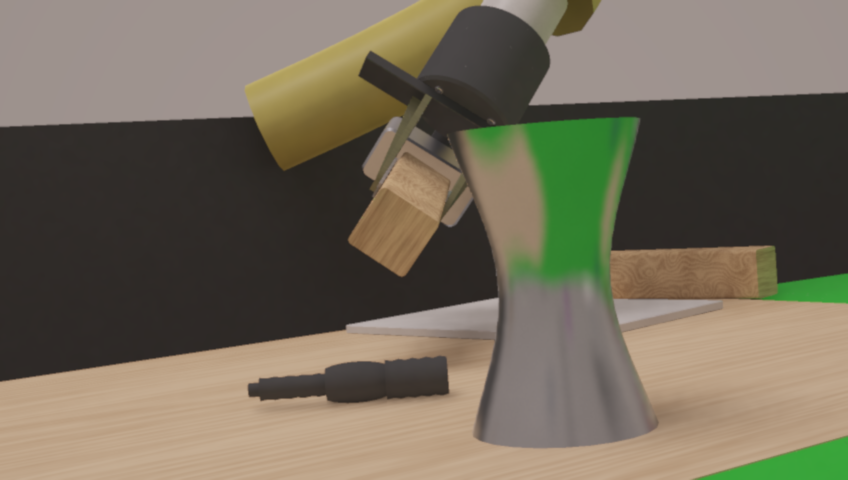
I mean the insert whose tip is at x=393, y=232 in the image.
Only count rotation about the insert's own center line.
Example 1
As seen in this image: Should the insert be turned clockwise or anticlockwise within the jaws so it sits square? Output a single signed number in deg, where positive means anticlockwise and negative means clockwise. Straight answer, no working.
+2.3
